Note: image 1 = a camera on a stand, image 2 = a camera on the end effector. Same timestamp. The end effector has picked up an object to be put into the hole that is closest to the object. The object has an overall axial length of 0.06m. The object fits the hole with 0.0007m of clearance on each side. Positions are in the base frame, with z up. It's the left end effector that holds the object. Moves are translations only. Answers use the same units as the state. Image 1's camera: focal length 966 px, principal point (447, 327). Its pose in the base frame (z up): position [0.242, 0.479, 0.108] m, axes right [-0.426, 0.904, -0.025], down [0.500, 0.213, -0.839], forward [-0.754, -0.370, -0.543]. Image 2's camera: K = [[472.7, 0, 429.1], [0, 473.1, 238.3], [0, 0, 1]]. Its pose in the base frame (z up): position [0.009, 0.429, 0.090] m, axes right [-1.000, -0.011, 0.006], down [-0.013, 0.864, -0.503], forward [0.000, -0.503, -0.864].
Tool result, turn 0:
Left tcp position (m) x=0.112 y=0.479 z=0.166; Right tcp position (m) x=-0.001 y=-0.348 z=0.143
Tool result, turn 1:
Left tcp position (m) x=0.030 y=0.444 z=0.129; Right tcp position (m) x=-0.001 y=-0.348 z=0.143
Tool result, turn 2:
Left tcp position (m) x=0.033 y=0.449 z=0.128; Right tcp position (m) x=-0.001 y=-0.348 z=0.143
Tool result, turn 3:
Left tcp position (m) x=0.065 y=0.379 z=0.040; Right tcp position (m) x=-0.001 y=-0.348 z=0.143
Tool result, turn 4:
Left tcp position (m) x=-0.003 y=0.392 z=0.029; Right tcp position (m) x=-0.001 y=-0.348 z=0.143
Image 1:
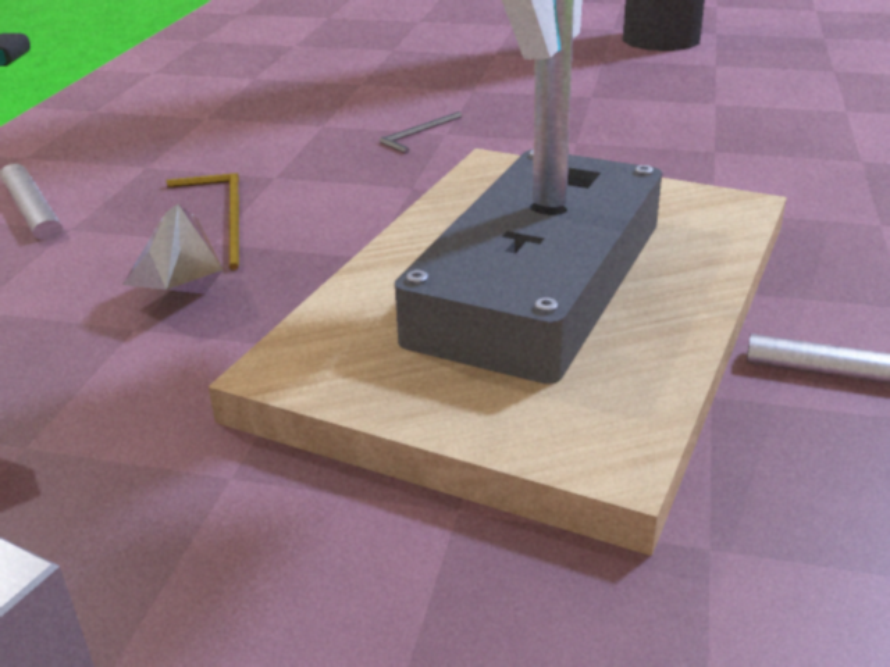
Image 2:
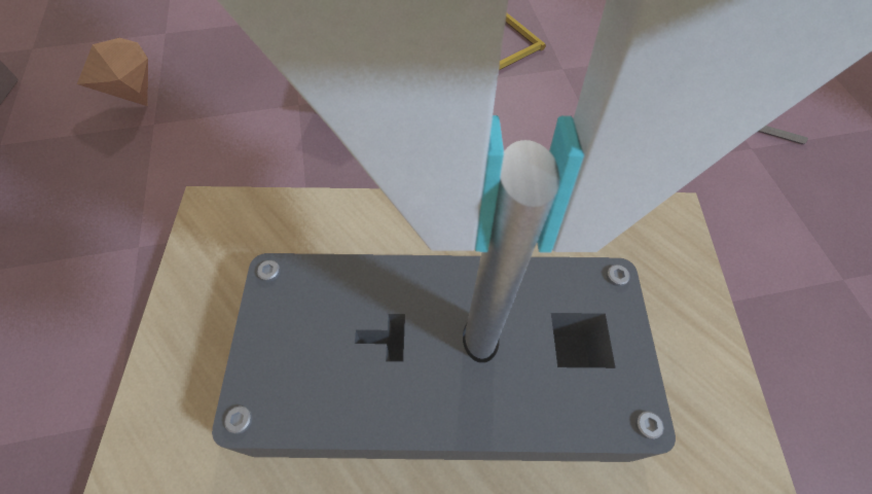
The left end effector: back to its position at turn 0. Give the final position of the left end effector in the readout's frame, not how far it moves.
x=0.112 y=0.479 z=0.166

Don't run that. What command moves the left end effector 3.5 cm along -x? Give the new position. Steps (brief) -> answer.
Now at x=-0.003 y=0.392 z=0.029
Move by x=-0.035 y=0.000 z=0.000
x: -0.003 - 0.035 = -0.038
y: 0.392 + 0.000 = 0.392
z: 0.029 + 0.000 = 0.029
=> x=-0.038 y=0.392 z=0.029

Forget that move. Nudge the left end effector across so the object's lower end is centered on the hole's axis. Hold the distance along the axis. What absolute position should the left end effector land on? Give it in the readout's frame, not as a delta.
x=-0.003 y=0.392 z=0.029
